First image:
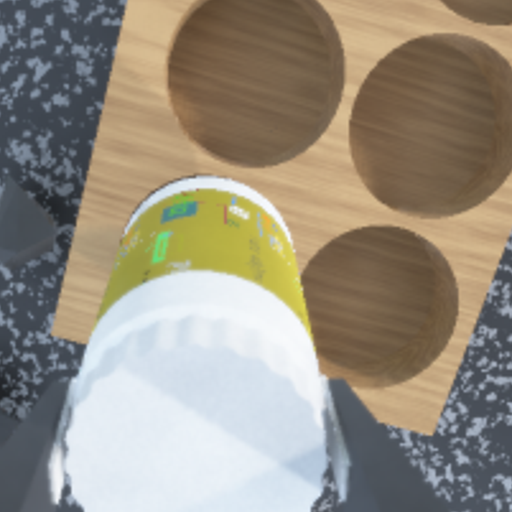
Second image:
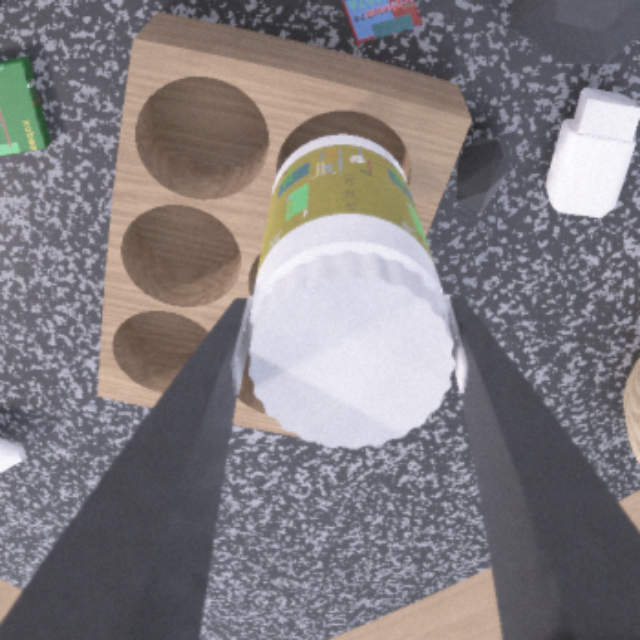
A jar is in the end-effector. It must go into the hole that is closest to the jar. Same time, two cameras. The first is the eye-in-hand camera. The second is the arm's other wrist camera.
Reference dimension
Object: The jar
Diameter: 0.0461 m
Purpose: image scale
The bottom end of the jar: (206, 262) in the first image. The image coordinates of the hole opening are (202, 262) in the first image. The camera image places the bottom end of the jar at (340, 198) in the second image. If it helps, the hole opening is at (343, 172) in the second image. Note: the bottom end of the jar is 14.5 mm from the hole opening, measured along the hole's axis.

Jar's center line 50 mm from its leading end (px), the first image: (202, 336)
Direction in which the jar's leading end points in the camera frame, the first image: [0.03, -0.47, 0.88]
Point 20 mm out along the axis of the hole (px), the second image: (343, 200)
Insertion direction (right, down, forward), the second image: [0.00, -0.63, 0.78]
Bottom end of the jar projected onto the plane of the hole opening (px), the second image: (340, 179)
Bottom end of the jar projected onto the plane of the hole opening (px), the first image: (206, 253)
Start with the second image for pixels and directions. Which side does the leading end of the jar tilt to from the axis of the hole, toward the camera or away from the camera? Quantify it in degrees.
Away, 9 degrees
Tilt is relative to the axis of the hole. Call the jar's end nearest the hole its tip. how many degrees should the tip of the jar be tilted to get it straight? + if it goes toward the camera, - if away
+9°
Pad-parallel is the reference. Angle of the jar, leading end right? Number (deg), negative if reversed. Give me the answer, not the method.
-2
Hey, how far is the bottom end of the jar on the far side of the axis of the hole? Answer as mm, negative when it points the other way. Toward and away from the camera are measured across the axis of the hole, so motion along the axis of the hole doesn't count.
2.5
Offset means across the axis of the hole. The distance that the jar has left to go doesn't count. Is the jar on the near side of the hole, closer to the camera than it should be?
No
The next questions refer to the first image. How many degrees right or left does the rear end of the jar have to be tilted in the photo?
2° right.
